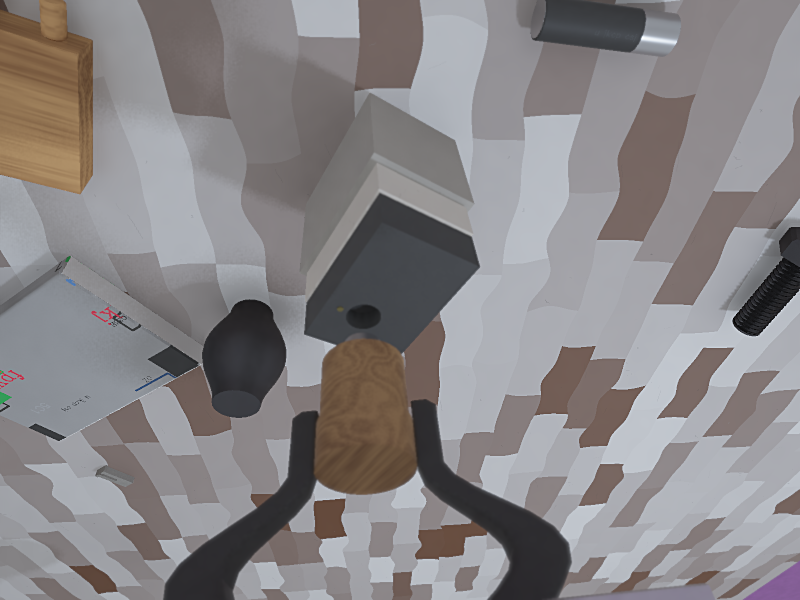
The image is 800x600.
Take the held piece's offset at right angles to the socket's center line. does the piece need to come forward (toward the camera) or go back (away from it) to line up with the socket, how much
back, 11 mm
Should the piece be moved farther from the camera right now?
Yes
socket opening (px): [363, 317]
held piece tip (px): [362, 344]
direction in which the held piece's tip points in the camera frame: [-0.07, -0.70, 0.71]
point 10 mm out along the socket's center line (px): [364, 339]
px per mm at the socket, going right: 3.0
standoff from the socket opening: 22 mm
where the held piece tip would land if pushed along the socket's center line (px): [361, 293]
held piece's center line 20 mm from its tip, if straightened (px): [364, 402]
